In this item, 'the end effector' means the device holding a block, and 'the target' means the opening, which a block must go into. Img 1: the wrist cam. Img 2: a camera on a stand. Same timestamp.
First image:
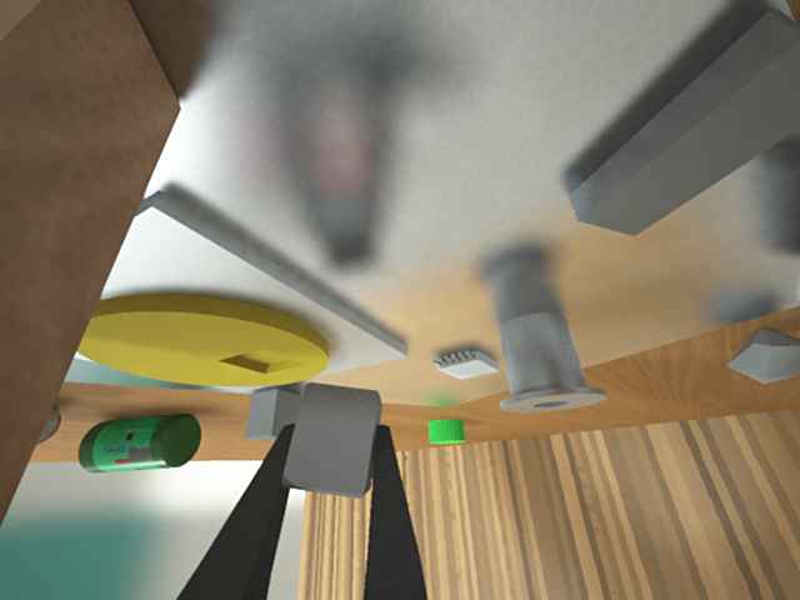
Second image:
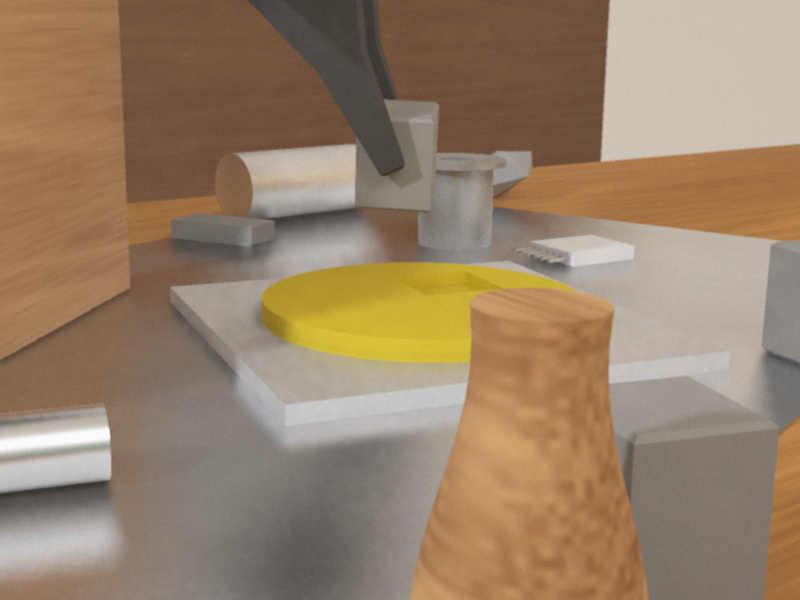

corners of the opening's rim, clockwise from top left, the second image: [392, 277], [466, 271], [504, 288], [426, 295]
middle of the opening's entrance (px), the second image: [447, 282]
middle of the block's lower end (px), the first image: [348, 392]
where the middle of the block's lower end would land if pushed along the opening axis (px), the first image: [349, 343]
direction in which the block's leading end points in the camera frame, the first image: [0.12, -0.89, 0.43]
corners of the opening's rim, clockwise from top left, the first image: [217, 360], [260, 348], [305, 364], [264, 374]

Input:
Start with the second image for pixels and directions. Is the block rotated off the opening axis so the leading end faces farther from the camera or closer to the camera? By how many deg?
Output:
10° farther
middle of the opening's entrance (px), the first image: [263, 362]
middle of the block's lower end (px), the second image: [395, 199]

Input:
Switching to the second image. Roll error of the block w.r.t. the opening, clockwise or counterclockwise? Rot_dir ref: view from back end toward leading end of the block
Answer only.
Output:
clockwise

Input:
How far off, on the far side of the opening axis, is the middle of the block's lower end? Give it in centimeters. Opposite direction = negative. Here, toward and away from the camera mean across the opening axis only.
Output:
+3.59

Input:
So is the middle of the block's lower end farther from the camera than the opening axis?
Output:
yes
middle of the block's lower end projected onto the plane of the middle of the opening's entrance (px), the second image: [395, 254]
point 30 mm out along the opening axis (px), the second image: [449, 168]
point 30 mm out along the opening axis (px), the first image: [249, 449]
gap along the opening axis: 1.64 cm
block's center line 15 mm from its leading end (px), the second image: [397, 149]

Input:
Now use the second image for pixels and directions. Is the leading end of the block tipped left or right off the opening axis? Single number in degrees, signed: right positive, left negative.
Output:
-1
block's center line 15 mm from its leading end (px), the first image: [338, 444]

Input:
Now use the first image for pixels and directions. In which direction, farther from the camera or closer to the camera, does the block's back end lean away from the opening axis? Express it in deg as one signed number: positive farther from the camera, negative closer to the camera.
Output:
+5

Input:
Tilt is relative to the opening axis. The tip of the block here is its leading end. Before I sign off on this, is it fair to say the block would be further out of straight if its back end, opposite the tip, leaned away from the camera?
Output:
Yes
